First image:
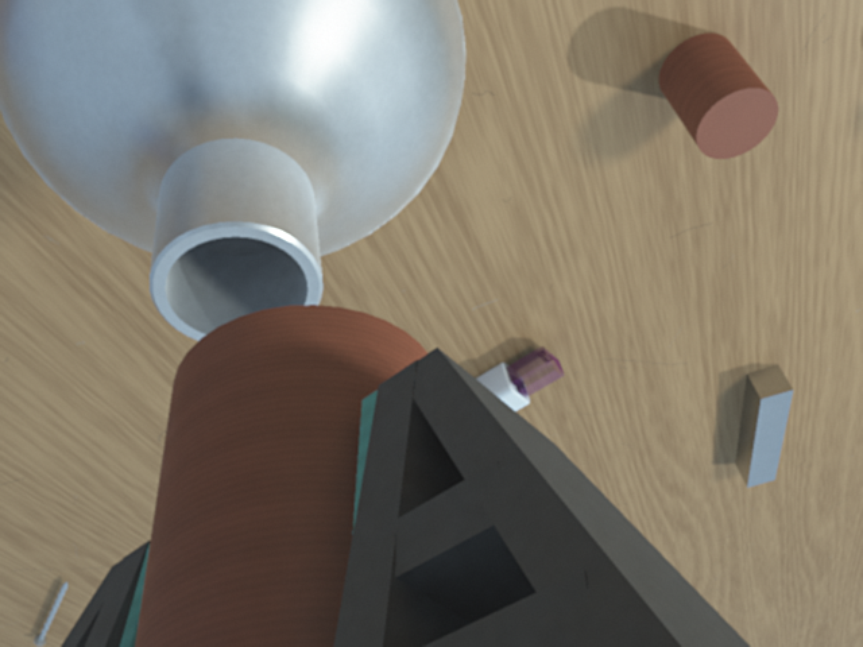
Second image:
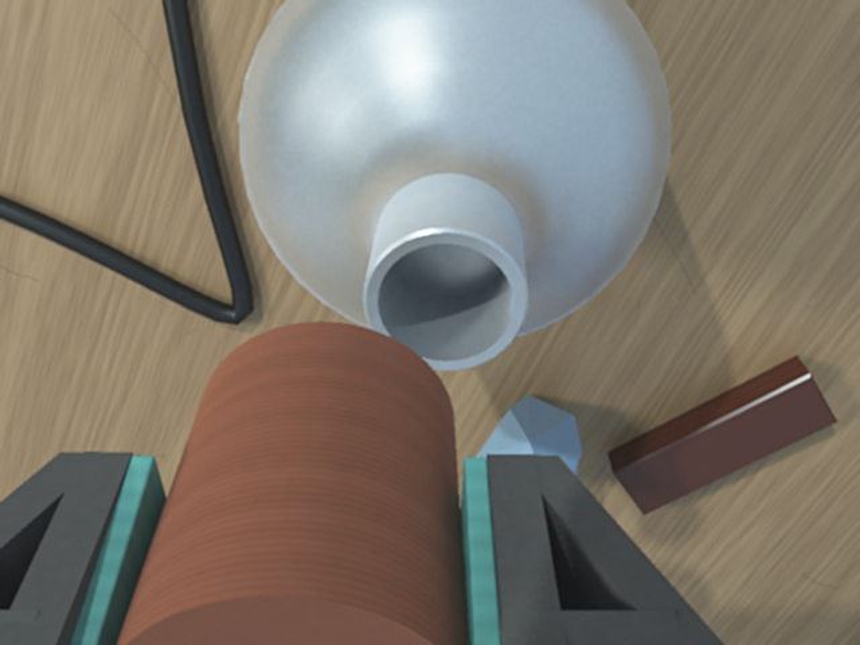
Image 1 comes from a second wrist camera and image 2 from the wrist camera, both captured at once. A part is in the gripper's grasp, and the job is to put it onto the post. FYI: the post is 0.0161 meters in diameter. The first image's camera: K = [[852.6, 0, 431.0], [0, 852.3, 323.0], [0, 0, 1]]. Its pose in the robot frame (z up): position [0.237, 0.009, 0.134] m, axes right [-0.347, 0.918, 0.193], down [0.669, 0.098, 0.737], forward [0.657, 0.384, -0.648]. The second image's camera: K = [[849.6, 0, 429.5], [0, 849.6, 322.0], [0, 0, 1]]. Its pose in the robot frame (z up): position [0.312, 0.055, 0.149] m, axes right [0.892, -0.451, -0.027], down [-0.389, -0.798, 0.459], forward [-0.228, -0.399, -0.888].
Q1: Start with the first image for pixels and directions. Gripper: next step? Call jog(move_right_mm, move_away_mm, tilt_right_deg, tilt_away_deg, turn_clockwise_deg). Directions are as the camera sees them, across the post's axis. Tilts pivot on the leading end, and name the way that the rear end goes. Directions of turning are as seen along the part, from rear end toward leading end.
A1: jog(-5.6, 6.6, 3, -1, 0)
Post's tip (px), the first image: x=237, y=291
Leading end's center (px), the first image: x=309, y=395
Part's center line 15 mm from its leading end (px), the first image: x=309, y=578
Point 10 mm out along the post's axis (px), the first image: x=237, y=368
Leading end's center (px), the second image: x=328, y=425
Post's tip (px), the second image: x=445, y=304
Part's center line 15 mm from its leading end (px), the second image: x=308, y=577
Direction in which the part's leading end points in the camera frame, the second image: [-0.01, -0.54, 0.84]
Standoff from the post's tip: 19 mm
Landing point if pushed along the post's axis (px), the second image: x=356, y=302
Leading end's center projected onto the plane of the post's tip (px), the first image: x=298, y=236
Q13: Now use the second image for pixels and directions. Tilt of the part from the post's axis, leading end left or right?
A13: Left
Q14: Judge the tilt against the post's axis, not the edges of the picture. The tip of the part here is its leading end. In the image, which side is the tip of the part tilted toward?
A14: Left
